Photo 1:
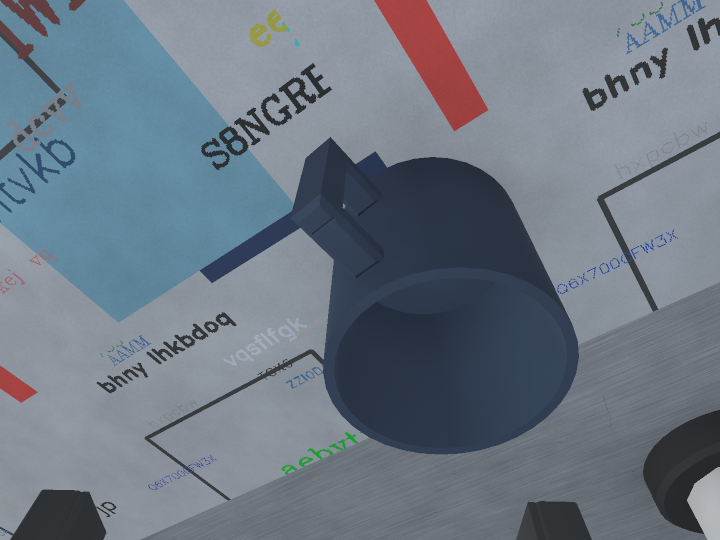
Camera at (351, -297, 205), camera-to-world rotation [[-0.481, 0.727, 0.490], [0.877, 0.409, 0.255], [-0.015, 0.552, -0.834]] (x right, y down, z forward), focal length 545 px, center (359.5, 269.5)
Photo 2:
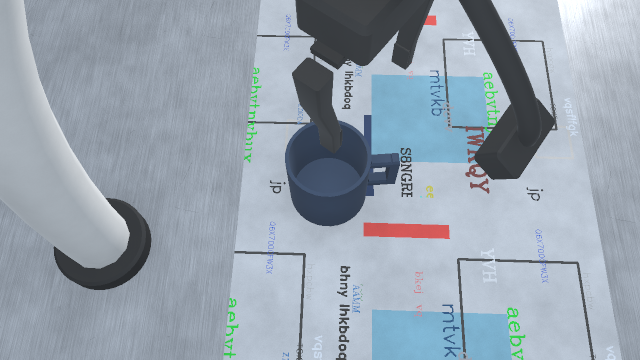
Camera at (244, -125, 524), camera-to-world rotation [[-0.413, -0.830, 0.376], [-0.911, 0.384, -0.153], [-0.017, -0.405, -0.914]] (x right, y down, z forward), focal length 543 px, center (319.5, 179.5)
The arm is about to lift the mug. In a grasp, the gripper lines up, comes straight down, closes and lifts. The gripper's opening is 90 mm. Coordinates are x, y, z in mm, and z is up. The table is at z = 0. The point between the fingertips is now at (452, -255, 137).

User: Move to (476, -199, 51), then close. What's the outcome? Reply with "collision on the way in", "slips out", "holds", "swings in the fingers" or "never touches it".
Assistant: slips out

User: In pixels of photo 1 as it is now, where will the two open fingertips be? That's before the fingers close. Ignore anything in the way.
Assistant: (318, 385) and (547, 390)
